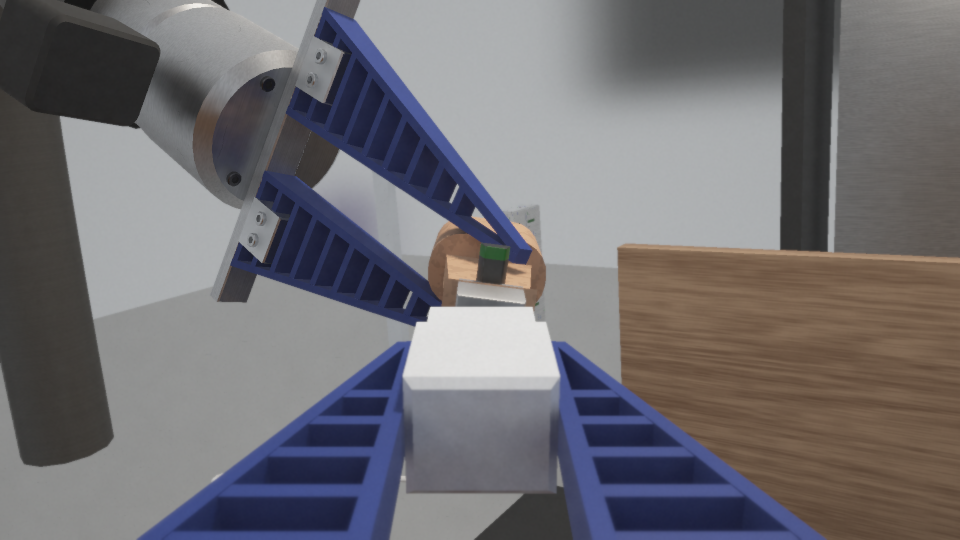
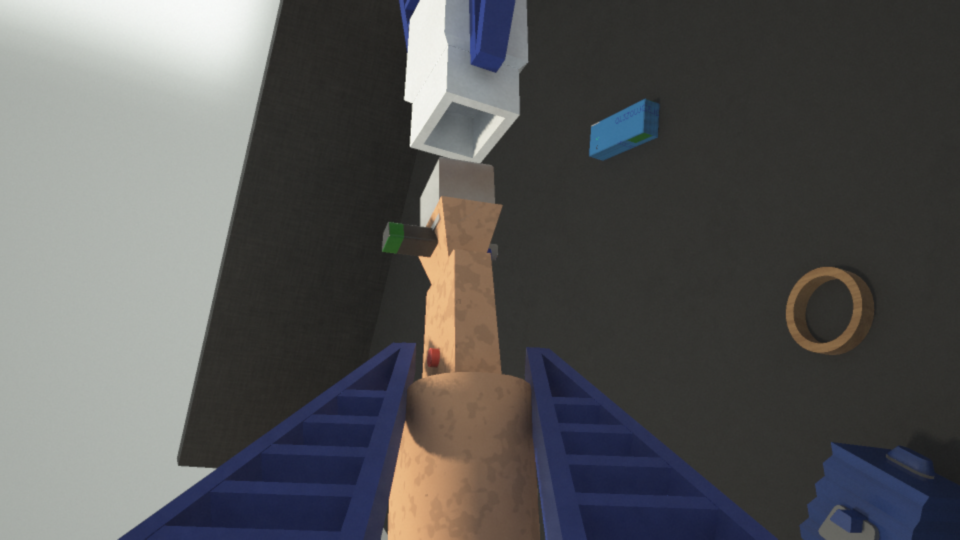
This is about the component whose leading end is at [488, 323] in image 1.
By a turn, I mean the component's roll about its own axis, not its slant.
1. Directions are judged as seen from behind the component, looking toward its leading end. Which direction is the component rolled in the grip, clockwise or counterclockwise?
Clockwise

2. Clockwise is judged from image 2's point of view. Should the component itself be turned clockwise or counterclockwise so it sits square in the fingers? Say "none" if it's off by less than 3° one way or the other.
Counterclockwise

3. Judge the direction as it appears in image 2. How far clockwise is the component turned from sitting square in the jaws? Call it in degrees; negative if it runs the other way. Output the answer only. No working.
+17
